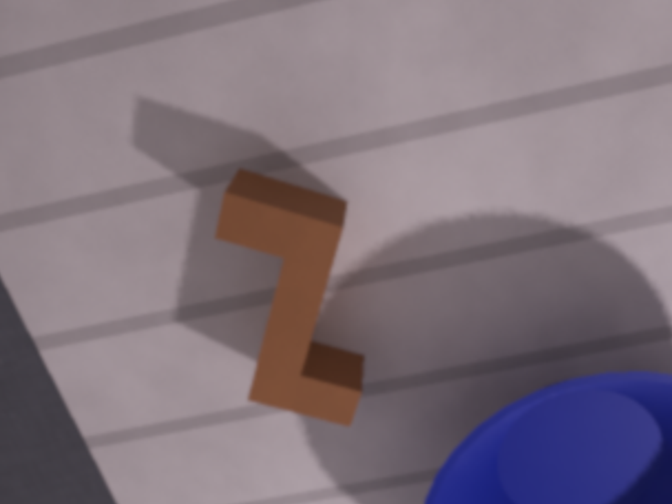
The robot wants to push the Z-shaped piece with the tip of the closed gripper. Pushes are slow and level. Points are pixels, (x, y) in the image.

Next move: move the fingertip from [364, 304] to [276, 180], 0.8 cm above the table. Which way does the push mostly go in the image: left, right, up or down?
up

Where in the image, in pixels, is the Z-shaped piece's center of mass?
[296, 302]

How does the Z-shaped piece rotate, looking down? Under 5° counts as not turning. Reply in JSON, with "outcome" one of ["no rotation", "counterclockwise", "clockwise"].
{"outcome": "counterclockwise"}
